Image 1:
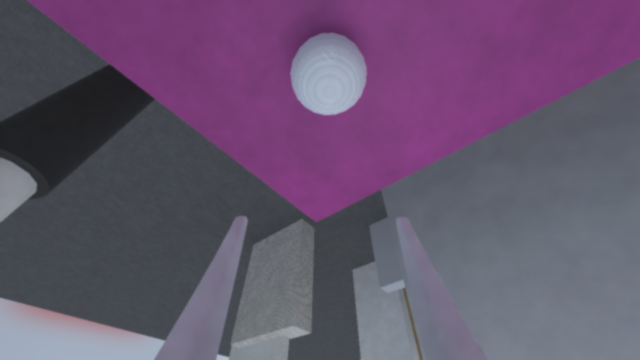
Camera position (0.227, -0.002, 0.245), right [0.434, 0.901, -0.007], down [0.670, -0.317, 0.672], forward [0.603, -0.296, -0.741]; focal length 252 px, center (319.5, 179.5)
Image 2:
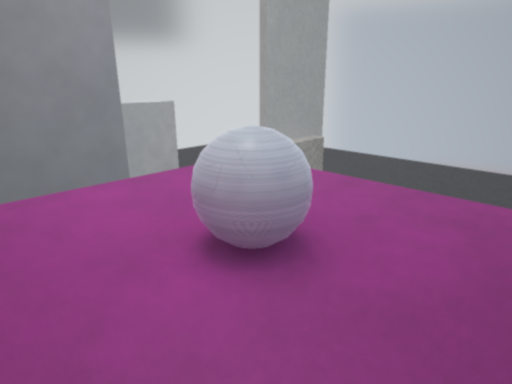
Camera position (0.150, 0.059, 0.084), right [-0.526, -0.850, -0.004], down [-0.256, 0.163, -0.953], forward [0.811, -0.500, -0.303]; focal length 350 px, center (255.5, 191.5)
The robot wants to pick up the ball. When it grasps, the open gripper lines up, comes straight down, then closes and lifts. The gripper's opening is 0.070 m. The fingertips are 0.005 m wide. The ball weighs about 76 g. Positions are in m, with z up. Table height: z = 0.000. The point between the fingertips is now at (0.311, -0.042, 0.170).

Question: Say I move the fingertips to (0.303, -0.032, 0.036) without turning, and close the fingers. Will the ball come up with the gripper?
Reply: Yes

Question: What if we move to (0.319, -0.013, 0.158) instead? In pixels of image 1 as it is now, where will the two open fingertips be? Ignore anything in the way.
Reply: (311, 192) and (455, 192)

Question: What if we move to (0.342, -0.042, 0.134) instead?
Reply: (288, 202) and (396, 202)

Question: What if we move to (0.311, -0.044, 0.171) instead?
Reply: (243, 221) and (393, 222)

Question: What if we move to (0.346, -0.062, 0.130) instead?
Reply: (267, 209) and (368, 210)
